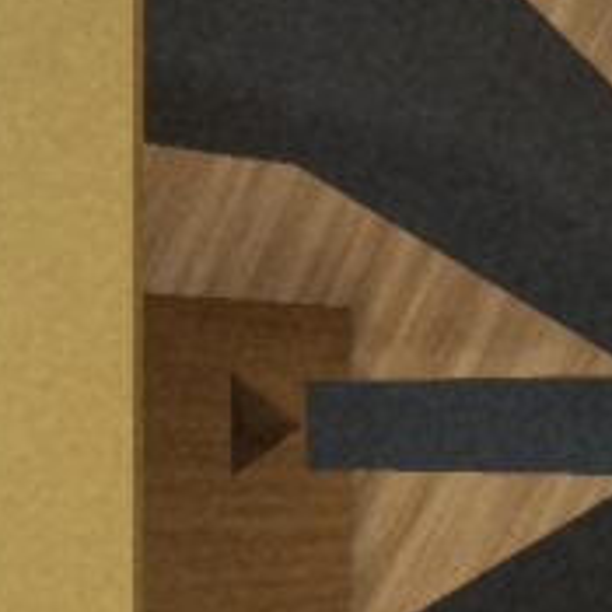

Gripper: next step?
It's lined up and straight, so push it straight in.
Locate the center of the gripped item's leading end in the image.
(326, 425)
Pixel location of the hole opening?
(256, 425)
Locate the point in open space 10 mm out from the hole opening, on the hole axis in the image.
(318, 425)
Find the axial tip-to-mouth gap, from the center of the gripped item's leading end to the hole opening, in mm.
11.2
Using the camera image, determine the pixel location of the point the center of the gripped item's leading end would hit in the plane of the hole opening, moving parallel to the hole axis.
(256, 425)
